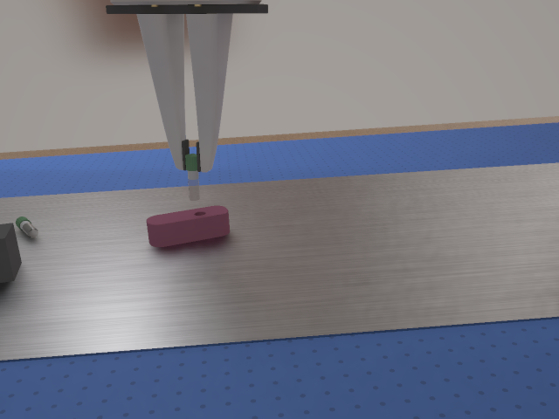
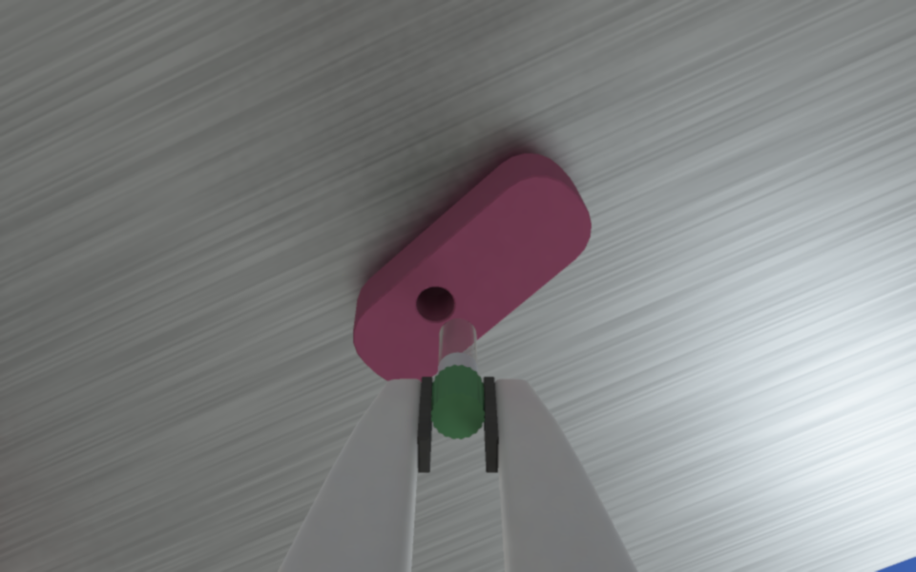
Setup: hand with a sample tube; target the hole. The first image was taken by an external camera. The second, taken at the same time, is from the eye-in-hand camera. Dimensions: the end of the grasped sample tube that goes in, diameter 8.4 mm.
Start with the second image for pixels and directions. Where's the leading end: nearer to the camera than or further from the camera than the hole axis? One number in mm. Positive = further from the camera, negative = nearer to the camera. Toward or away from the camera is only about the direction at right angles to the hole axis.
+2.7

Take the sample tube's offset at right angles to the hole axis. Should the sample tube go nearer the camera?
Yes

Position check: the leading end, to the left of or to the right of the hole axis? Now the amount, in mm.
4.7 mm right

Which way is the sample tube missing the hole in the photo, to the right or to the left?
It's missing it to the right.
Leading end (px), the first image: (194, 199)
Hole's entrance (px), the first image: (199, 213)
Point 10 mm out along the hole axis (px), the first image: (198, 201)
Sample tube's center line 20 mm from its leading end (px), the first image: (193, 175)
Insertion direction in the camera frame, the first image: [0.04, 0.94, 0.33]
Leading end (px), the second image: (457, 333)
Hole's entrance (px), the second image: (435, 304)
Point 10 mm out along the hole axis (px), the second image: (436, 322)
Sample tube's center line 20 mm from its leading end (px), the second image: (457, 376)
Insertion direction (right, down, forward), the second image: [-0.04, -0.40, 0.92]
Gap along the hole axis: 10.7 mm
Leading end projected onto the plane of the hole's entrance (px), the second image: (456, 313)
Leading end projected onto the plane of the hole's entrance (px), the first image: (195, 212)

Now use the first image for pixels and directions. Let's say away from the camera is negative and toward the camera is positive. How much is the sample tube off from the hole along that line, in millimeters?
-4.5 mm
